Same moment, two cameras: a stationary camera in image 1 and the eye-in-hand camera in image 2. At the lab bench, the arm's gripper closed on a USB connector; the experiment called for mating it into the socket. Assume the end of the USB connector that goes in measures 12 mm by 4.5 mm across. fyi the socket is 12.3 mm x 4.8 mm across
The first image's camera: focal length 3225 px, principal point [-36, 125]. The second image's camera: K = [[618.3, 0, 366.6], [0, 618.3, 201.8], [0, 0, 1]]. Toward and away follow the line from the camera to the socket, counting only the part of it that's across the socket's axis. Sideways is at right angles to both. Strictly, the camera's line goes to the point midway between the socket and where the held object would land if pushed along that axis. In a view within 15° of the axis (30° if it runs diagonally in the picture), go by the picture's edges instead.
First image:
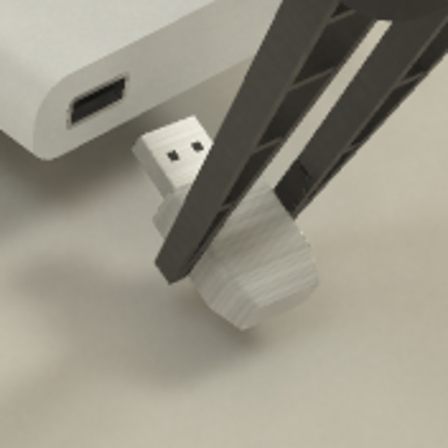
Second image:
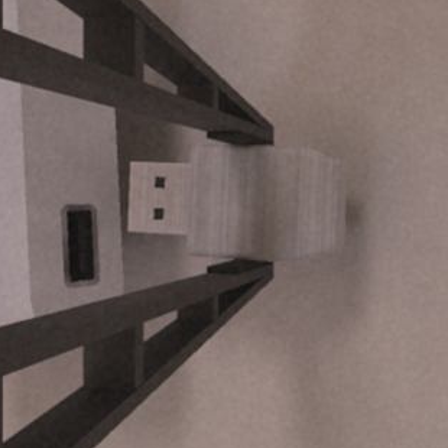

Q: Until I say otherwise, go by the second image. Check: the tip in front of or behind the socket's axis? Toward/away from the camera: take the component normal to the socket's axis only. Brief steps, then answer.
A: The second image: tip at [135, 196], socket at [80, 245]
The first image: tip at [162, 131], socket at [98, 100]
Let g be the gap along the axis, d the offset away from the second image's camera, and s the offset downward in the second image
s ≈ -7.7 mm
In the second image it looks 8.7 mm out along the axis: 0.56 g + 0.82 d + 0.05 s = 8.7
In the first image it looks 11.8 mm out along the axis: 0.85 g + 0.39 d - 0.35 s = 11.8
Solving: g = 8.2 mm, d = 5.5 mm
Final answer: Behind
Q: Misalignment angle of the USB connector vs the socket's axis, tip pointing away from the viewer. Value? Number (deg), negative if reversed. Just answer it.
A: -21
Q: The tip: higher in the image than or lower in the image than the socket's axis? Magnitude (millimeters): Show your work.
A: Tip at [135, 196], socket at [80, 245]
Gap along the axis ≈ 8.3 mm
Pushed straight in, it lands at [104, 200]
Its miss has a component of 43.7 px toward the top of the picture
Scale that way ≈ 5.68 px/mm
Offset = 43.7 / 5.68 = 7.7 mm
Final answer: Higher, 7.7 mm
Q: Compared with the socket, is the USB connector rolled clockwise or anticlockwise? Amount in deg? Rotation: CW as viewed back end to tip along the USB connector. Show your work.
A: Across its tip, its midline runs from [133, 231] to [136, 162]
Matched to the socket, that would run from [133, 231] to [136, 162]
So it's rolled about 0°
Final answer: 0°
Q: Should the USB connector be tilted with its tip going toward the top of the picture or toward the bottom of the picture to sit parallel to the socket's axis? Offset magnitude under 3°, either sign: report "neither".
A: Down
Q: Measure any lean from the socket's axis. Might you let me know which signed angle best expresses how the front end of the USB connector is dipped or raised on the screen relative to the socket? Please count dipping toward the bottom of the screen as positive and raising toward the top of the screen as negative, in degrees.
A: -7°
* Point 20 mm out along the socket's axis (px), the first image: [182, 161]
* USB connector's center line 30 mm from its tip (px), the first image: [259, 275]
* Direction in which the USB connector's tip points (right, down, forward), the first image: [-0.51, -0.79, 0.34]
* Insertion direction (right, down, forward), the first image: [-0.67, -0.50, 0.55]
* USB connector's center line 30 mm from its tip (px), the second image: [303, 204]
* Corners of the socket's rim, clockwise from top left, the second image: [66, 210], [91, 209], [94, 279], [69, 282]
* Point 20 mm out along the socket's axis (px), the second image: [160, 241]
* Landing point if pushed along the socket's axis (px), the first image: [127, 106]
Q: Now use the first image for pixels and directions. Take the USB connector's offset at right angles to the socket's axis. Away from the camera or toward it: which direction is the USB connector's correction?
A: Toward the camera.
